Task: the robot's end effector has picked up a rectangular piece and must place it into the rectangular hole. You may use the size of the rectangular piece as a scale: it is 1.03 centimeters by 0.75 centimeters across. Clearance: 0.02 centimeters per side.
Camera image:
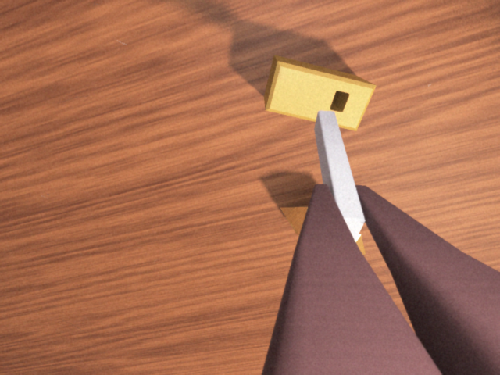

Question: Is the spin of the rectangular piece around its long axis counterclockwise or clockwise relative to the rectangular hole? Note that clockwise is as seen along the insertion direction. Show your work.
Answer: Across its tip, its midline runs from (316, 120) to (331, 120)
Matched to the rectangular hole, that would run from (317, 119) to (330, 122)
So it's rolled about 11° counterclockwise
Final answer: Counterclockwise
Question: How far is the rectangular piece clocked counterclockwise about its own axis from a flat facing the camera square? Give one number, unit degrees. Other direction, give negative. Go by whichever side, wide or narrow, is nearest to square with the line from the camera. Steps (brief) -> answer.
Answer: Across its tip, its midline runs from (316, 120) to (331, 120)
Square to the camera, that would run from (316, 122) to (331, 118)
So it's rolled about 22° clockwise
Final answer: -22
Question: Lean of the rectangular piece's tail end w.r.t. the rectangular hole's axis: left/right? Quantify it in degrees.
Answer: 3 degrees left
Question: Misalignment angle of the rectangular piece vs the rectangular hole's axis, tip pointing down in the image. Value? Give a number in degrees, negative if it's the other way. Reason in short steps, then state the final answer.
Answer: Tip at (324, 120)
50 mm back along its center line: (341, 202)
If it were straight, that would be at (360, 171)
The difference has a component of 34.6 px down in the image
At about 2.85 px/mm, that's 34.6 / 2.85 = 12.1 mm
Its tail end leans asin(12.1 / 50) = 14° that way, so its tip points up in the image
Final answer: -14
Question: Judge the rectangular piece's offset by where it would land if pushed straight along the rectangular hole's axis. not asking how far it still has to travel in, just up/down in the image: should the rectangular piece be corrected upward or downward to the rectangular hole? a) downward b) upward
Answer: b
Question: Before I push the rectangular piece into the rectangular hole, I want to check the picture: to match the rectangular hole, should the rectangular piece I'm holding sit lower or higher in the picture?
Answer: higher
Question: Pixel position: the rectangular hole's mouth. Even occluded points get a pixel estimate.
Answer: (339, 101)
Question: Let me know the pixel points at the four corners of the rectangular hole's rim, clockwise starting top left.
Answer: (336, 90), (350, 93), (342, 112), (329, 109)
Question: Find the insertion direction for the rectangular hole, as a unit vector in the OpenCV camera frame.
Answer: [0.02, -0.51, 0.86]
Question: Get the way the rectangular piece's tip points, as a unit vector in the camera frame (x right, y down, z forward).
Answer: [0.08, -0.70, 0.71]
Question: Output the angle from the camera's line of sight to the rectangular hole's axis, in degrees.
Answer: 21
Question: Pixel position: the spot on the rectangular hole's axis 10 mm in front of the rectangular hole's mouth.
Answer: (344, 106)
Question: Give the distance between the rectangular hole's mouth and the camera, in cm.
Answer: 16.5 cm
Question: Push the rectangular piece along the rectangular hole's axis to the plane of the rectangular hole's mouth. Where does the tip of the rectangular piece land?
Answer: (311, 103)
